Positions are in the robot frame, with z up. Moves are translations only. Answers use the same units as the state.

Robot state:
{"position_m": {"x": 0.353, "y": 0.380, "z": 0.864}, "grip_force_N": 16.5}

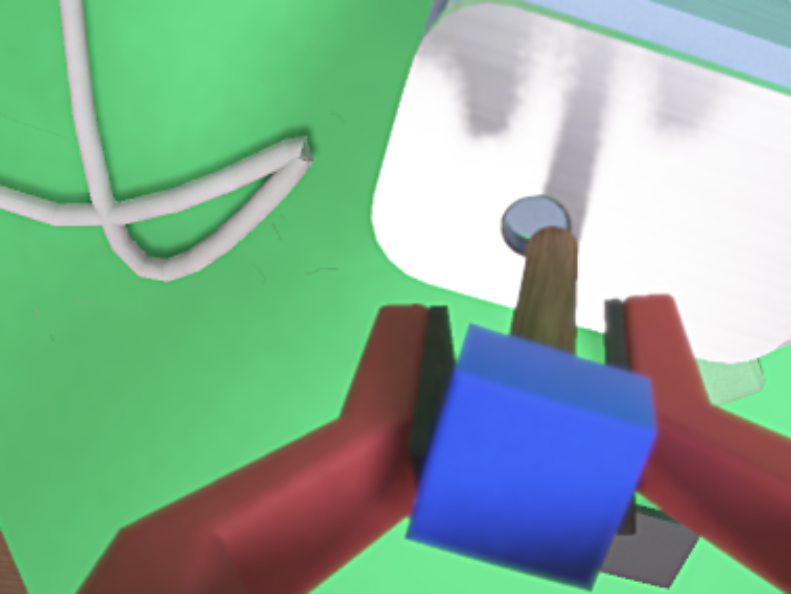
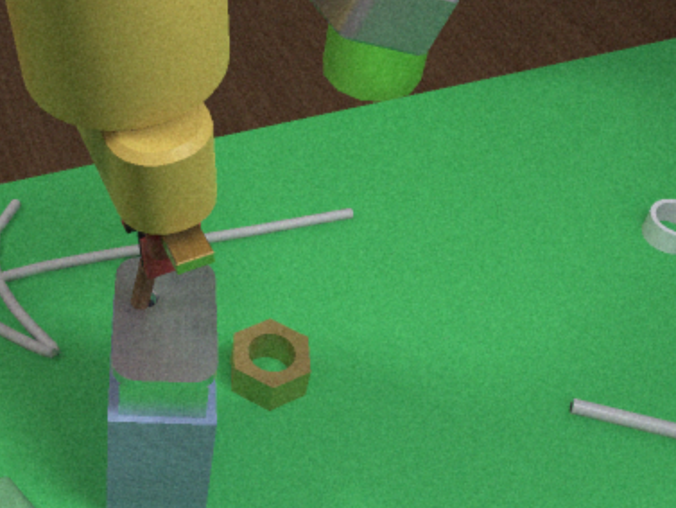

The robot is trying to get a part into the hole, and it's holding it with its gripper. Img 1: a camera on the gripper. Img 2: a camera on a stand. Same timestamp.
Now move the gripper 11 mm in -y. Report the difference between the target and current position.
{"x": 0.000, "y": -0.011, "z": 0.000}
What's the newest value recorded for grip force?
16.5 N
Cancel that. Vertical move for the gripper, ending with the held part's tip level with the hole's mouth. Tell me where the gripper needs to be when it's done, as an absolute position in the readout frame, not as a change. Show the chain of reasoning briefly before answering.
Now at {"x": 0.353, "y": 0.380, "z": 0.864}
Move by {"x": 0.000, "y": 0.000, "z": -0.001}
x: 0.353 + 0.000 = 0.353
y: 0.380 + 0.000 = 0.380
z: 0.864 - 0.001 = 0.863
=> {"x": 0.353, "y": 0.380, "z": 0.863}
